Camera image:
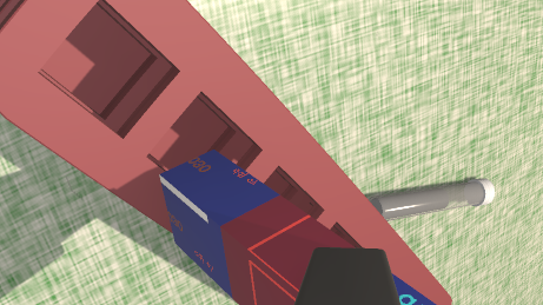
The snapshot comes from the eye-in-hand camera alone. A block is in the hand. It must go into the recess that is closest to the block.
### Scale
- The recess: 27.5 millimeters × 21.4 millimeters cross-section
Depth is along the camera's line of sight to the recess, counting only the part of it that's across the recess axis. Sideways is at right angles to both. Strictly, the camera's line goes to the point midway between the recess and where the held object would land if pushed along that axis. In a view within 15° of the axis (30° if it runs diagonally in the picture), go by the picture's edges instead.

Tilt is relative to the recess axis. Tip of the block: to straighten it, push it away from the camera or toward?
Away

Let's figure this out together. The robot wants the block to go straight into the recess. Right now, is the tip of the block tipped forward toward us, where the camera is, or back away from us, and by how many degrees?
Forward toward us, 5.6 degrees.

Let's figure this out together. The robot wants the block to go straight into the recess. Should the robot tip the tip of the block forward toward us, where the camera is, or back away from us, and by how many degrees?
Back away from us, 5.6 degrees.

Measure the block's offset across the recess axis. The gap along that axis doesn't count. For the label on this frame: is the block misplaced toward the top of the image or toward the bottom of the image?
Bottom

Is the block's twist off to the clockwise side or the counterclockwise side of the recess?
clockwise
